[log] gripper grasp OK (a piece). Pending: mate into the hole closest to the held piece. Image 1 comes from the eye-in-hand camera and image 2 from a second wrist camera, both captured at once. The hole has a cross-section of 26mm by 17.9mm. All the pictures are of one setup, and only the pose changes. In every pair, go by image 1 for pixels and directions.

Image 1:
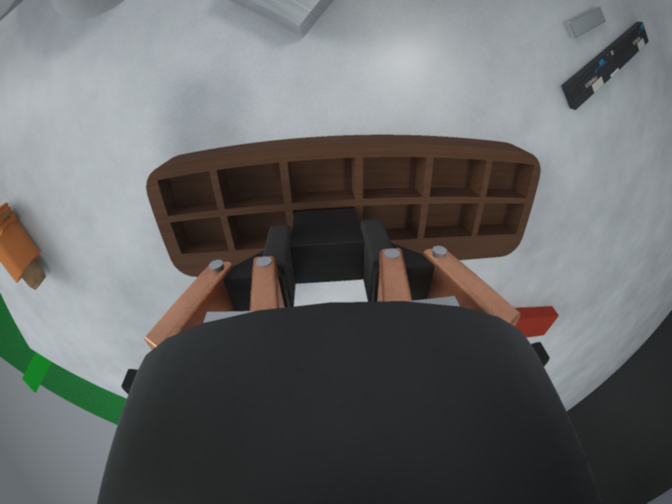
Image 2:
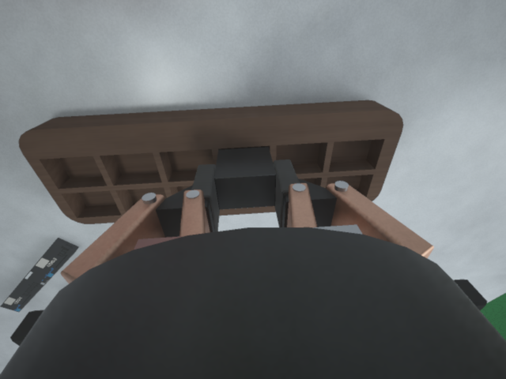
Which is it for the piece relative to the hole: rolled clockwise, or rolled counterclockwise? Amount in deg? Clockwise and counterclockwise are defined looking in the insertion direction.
0.0°
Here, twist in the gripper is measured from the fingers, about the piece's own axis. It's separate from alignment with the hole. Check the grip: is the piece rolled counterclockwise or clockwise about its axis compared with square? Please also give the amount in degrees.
0.0°
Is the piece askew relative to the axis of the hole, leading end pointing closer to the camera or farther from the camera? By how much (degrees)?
Farther, 0.1°
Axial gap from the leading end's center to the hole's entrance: 0.0002 m

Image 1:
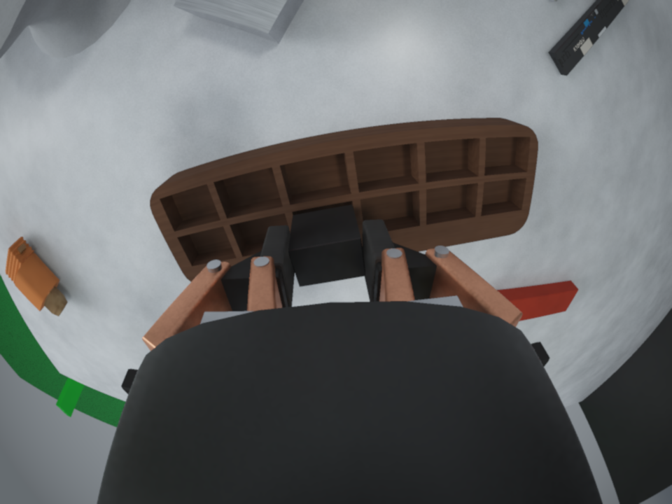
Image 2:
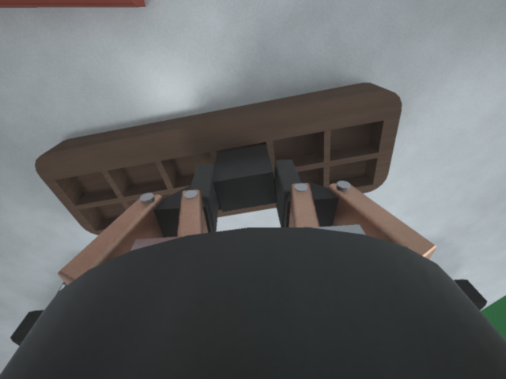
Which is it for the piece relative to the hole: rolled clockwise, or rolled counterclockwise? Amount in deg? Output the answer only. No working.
0.0°
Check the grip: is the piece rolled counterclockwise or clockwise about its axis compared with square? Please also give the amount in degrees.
Counterclockwise, 7.5°
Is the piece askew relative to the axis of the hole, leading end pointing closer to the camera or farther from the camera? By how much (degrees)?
Closer, 0.1°
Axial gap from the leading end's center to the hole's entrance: 0.0020 m

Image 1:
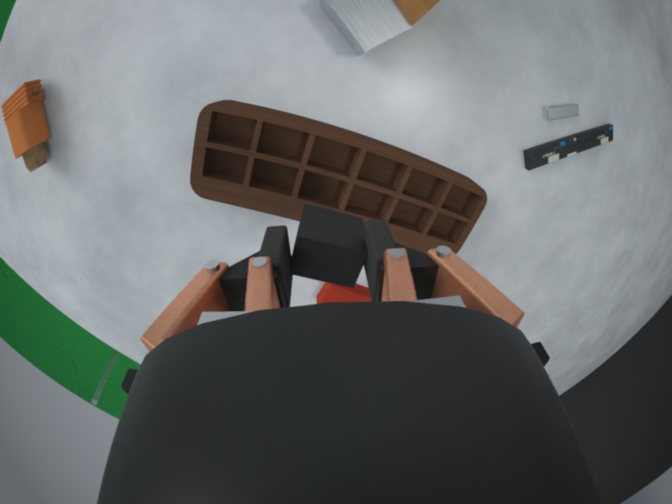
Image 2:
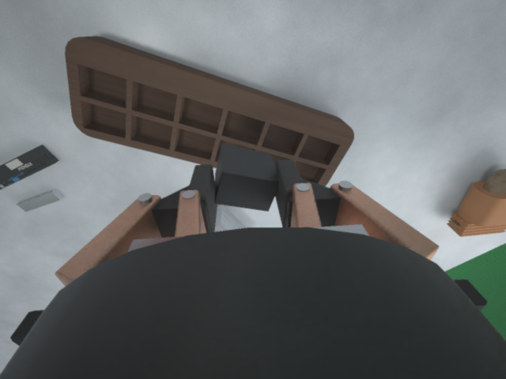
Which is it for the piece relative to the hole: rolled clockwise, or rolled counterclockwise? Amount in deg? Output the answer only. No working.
Counterclockwise, 2.2°
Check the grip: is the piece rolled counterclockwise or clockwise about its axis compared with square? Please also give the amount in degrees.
Clockwise, 18.2°
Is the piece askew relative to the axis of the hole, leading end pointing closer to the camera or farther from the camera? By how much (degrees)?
Farther, 0.9°
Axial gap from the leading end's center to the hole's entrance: 0.0461 m

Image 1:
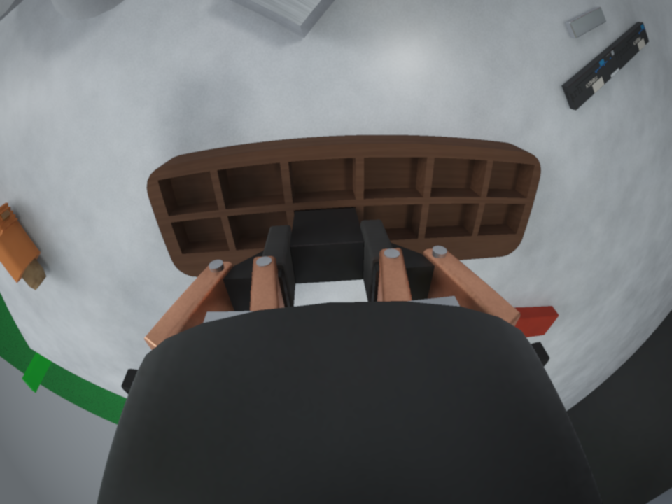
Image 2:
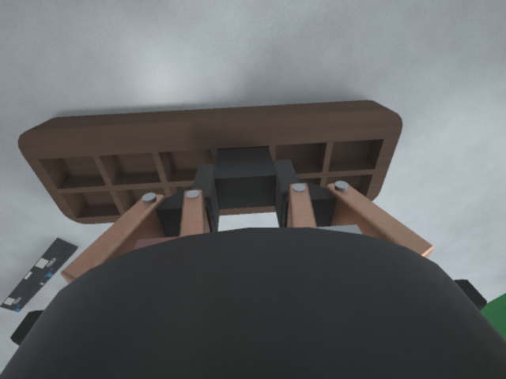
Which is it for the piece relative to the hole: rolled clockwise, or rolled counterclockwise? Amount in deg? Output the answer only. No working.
0.0°
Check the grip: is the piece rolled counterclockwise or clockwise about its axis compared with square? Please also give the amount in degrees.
0.0°
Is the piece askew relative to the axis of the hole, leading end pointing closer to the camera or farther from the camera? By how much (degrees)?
0.0°
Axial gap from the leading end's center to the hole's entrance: 0.0001 m

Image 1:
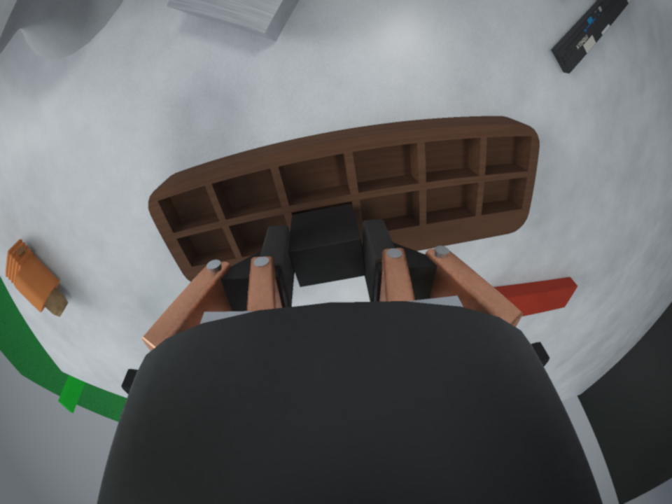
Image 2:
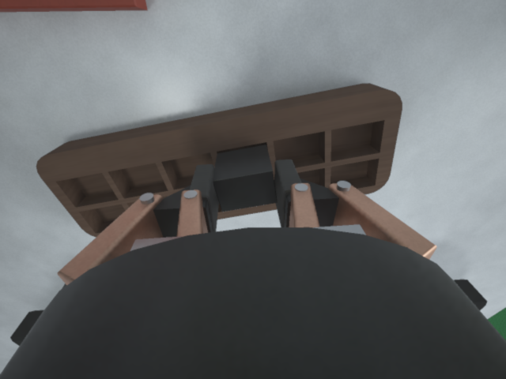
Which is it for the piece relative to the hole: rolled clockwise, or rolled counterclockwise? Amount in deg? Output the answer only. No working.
0.0°
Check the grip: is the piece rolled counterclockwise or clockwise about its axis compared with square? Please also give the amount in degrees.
Counterclockwise, 7.8°
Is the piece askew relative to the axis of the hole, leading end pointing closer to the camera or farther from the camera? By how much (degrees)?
Farther, 0.5°
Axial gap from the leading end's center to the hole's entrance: 0.0015 m

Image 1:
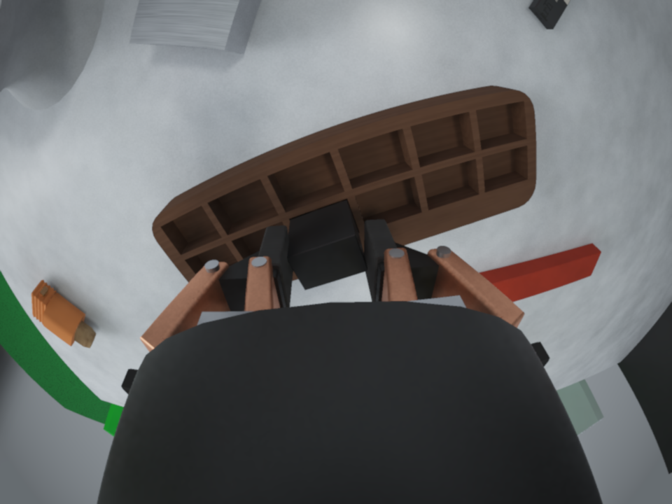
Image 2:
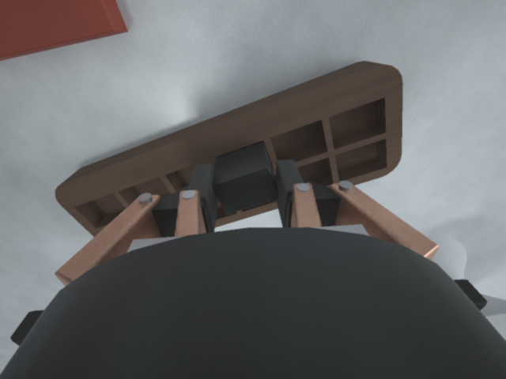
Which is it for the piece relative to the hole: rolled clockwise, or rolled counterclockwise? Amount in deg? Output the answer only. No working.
0.0°
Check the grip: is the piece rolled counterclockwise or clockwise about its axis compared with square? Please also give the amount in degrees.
Counterclockwise, 17.4°
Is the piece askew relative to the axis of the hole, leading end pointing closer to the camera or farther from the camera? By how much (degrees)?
Closer, 0.1°
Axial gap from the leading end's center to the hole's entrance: 0.0002 m
